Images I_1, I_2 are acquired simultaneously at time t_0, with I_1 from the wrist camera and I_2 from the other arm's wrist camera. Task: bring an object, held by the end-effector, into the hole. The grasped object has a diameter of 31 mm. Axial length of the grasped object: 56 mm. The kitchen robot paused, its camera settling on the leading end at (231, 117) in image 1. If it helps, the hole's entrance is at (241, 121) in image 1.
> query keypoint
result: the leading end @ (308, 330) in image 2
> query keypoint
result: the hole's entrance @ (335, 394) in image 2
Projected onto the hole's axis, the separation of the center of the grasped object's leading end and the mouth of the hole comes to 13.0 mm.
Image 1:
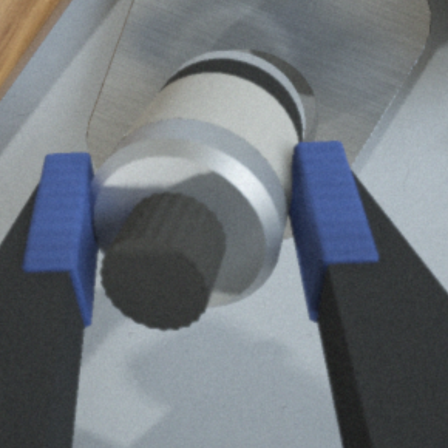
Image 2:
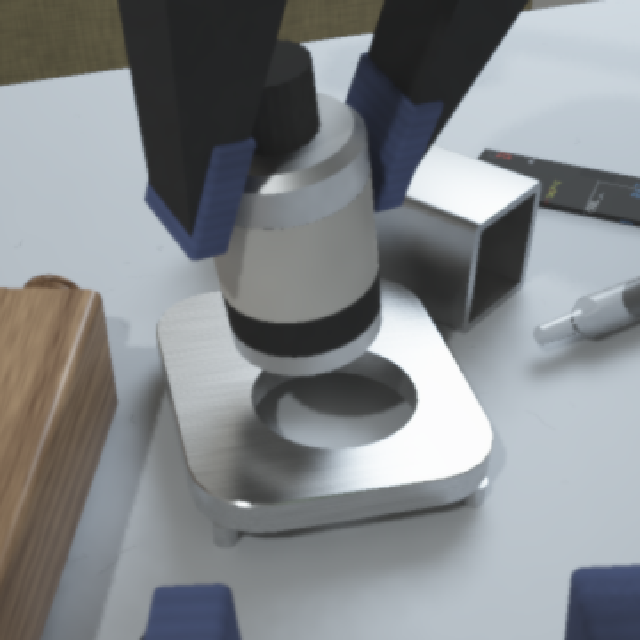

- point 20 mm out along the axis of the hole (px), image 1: (240, 160)
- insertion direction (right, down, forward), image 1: [0.15, -0.42, 0.90]
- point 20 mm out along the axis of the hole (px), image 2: (337, 313)
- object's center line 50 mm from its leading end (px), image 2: (271, 100)
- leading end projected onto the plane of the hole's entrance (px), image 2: (307, 382)
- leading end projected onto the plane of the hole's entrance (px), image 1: (232, 94)
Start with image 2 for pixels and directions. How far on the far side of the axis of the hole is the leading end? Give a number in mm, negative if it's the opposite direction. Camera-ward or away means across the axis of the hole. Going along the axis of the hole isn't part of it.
+4.0
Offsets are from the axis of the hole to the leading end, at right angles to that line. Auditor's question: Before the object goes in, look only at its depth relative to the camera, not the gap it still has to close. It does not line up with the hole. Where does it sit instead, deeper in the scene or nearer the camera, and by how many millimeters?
Deeper in the scene, 4.0 mm
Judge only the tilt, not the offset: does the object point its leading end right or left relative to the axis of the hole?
right
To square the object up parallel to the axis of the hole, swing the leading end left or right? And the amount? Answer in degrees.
left, 8°
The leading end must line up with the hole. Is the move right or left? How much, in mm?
right, 5.9 mm
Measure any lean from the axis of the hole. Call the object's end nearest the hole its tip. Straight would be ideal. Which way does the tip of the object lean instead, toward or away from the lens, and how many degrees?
Away from the lens, 6°
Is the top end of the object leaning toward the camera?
Yes
